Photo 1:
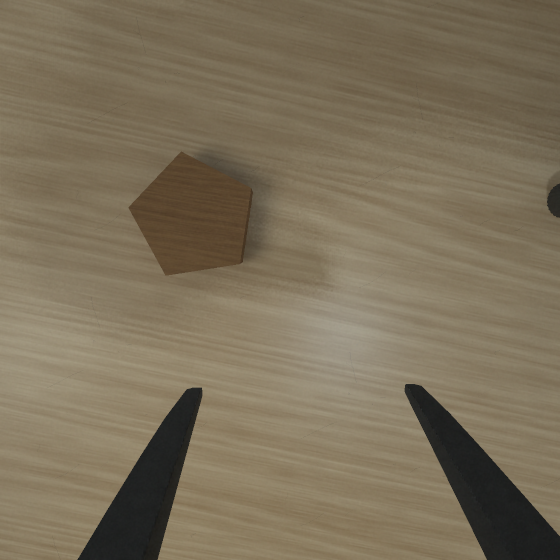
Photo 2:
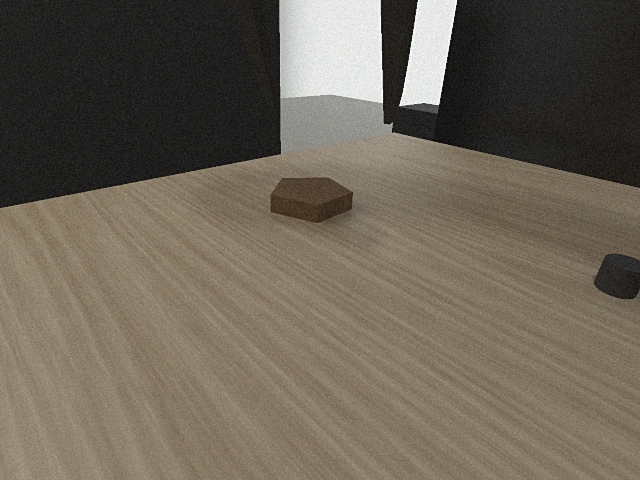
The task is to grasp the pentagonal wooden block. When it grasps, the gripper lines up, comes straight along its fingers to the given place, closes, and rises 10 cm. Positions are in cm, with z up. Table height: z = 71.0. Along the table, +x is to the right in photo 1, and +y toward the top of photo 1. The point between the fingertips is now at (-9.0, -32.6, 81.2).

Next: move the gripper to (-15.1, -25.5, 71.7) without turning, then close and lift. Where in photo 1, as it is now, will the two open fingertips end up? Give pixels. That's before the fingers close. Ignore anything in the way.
(138, 223) and (262, 221)

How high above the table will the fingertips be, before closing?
0.7 cm

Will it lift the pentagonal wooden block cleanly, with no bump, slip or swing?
Yes.

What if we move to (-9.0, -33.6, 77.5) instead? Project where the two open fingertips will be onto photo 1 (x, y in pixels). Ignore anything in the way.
(218, 376) and (376, 374)

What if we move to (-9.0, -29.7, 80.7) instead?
(203, 315) and (402, 312)
